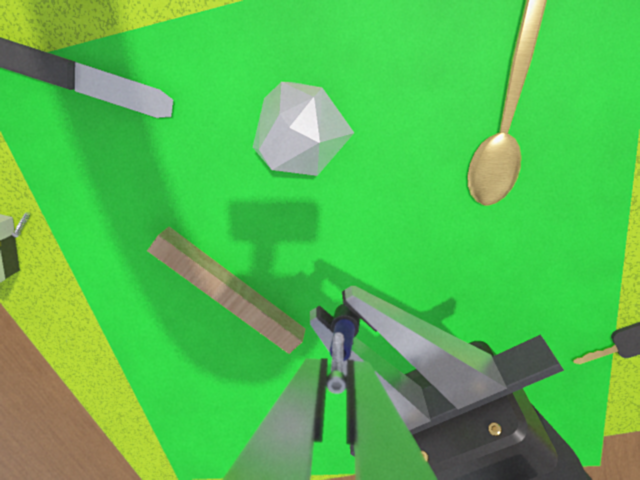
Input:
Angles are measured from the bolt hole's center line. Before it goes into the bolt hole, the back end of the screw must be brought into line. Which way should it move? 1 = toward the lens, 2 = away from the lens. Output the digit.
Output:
2
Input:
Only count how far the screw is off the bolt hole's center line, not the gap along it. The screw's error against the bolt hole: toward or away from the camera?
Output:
Toward
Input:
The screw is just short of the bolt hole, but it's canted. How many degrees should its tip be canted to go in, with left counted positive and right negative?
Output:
-5°
